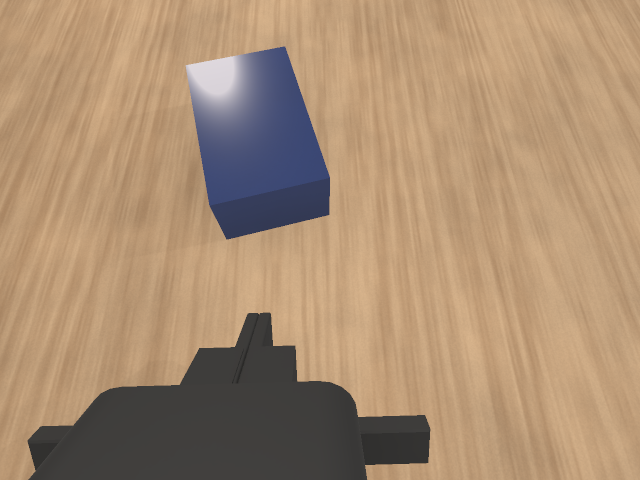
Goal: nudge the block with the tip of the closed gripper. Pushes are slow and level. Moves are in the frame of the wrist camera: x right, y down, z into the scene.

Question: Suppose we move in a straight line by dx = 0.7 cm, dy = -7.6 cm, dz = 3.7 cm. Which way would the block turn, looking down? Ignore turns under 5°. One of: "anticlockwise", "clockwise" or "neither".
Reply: anticlockwise

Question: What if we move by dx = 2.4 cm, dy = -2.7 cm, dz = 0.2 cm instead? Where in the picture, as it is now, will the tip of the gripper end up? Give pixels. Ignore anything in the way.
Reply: [320, 271]
